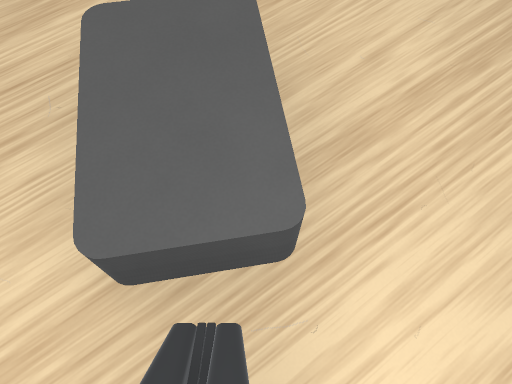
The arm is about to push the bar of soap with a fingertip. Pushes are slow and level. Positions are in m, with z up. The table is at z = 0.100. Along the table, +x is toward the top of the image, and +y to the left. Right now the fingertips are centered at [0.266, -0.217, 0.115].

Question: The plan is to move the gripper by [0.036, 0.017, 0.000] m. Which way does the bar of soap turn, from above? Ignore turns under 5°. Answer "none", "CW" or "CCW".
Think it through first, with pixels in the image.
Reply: The push goes from [208, 350] to [150, 200].
In the image, it goes mostly up.
The center of mass is at [186, 126]. Projected to the push's height, it's at [185, 121].
The push's line passes left of the center of mass.
Pushing up, left of the center of mass, turns it clockwise.
Answer: CW

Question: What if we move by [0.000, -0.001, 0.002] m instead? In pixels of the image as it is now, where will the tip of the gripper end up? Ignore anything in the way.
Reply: [212, 350]

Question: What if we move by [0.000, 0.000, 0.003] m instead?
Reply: [207, 349]

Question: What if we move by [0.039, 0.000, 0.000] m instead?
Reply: [216, 192]

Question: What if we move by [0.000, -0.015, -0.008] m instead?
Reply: [277, 354]

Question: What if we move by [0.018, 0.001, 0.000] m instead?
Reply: [209, 272]
